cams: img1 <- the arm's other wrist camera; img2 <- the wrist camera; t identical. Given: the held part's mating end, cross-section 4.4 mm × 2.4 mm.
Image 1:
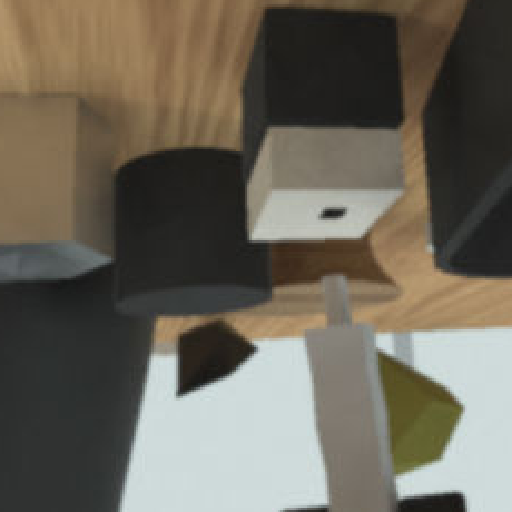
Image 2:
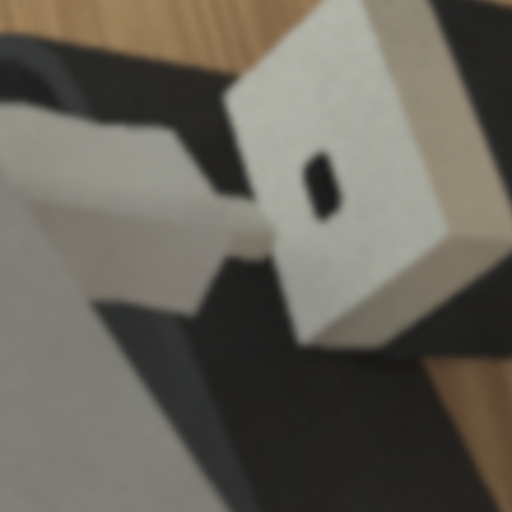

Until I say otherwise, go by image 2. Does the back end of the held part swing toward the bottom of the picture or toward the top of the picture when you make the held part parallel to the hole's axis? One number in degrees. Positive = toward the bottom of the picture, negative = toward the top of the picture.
0
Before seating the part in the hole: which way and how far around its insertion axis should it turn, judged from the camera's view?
clockwise 23°
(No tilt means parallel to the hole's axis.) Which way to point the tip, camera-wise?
Away from the camera.
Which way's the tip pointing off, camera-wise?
Toward the camera.
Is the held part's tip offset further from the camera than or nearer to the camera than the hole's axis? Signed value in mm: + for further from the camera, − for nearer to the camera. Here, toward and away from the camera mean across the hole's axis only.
-5
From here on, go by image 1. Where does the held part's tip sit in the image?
(333, 277)
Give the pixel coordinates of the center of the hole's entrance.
(333, 213)
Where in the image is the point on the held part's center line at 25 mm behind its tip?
(362, 485)
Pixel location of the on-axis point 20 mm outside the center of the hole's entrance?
(345, 367)
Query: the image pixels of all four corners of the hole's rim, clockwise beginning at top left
(325, 207), (349, 207), (340, 218), (317, 219)
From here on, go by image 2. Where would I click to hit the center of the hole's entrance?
(321, 186)
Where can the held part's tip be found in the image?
(258, 229)
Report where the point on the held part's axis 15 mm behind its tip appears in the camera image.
(63, 204)
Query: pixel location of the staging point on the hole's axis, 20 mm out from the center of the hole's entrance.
(98, 155)
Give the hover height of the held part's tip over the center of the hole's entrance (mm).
10 mm
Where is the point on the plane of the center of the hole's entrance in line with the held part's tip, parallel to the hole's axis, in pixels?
(360, 240)
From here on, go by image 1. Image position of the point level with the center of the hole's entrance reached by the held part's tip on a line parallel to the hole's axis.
(328, 200)
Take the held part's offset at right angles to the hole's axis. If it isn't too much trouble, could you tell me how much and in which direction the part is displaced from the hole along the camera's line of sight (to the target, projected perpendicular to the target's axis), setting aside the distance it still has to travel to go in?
6 mm toward the camera
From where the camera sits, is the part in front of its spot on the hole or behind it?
in front
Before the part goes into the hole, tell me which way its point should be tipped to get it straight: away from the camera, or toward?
Away
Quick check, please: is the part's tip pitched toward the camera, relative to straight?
Yes
